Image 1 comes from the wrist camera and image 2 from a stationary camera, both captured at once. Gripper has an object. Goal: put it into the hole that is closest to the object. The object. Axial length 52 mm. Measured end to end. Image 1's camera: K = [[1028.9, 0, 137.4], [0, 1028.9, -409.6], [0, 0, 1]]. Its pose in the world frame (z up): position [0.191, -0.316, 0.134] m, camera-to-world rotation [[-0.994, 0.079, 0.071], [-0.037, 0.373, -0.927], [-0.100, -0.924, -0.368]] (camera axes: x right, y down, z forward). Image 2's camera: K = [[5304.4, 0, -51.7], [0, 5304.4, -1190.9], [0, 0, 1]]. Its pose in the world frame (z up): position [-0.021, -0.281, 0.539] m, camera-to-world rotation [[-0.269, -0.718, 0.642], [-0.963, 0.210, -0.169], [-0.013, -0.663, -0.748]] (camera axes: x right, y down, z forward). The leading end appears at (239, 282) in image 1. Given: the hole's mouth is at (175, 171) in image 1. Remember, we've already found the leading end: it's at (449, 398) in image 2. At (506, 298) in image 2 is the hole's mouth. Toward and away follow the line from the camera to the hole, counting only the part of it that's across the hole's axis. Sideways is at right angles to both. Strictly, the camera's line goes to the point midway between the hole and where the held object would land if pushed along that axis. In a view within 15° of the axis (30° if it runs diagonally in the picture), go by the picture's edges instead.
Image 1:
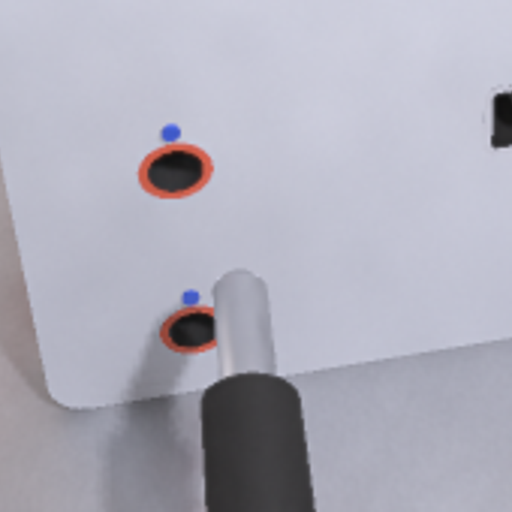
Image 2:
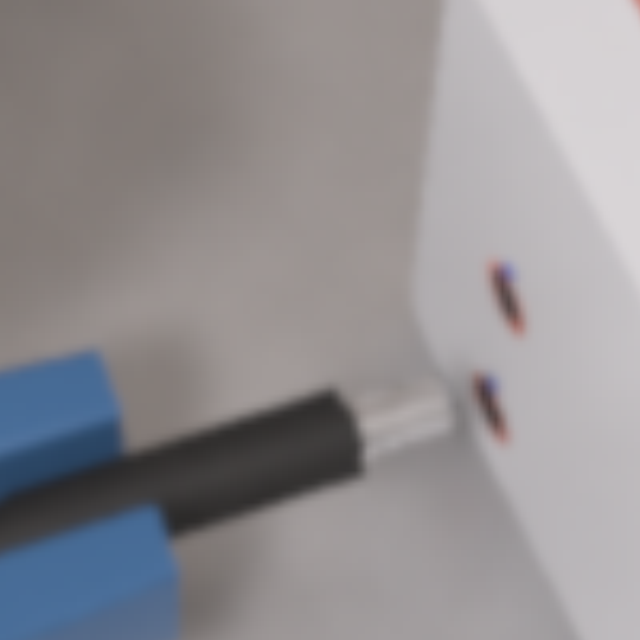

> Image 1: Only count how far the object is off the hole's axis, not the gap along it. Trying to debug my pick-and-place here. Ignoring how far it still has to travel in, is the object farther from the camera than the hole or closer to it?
Farther
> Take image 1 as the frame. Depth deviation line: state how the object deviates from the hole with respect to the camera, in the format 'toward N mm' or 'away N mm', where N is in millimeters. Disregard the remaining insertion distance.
away 6.4 mm
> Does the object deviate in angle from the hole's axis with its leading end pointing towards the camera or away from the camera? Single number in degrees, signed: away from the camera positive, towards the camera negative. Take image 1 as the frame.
-1.2
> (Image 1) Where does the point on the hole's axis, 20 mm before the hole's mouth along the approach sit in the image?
(204, 371)
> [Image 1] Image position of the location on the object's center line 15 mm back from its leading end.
(255, 454)
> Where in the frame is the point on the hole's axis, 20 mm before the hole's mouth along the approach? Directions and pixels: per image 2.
(328, 372)
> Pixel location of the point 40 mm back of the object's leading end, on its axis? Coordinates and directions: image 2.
(74, 521)
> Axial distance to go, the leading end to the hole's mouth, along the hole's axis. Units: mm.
8.5 mm
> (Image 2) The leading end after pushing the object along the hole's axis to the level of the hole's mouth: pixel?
(524, 367)
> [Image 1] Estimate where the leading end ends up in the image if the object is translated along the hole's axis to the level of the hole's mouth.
(224, 205)
